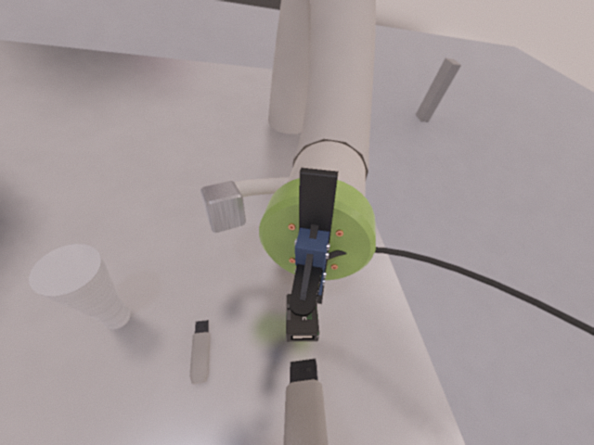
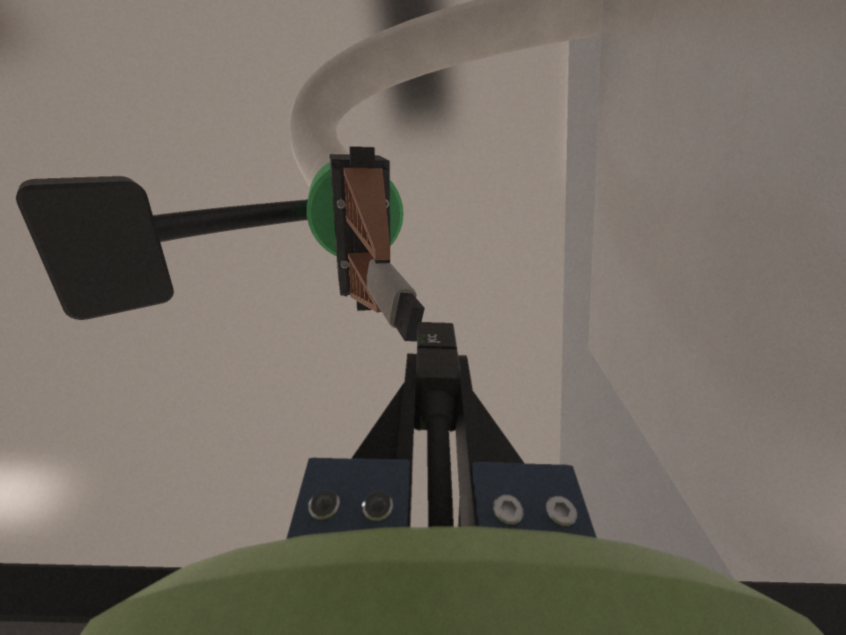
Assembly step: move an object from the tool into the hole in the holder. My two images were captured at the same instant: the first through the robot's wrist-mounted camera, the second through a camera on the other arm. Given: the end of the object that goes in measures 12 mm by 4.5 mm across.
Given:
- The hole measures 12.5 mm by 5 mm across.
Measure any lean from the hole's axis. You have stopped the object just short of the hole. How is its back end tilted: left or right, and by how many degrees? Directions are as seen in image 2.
Left, 20.5°

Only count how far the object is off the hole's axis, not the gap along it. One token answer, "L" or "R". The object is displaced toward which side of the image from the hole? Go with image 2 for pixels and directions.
L

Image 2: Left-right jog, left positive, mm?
-5.8 mm

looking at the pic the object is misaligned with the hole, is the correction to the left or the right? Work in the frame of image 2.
to the right

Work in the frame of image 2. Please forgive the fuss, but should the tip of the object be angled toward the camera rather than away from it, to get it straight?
Yes

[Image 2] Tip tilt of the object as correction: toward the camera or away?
As correction, the tip should be tilted 1.8° toward the camera.

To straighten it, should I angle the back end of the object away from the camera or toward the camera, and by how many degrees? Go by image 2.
Away from the camera, 1.8 degrees
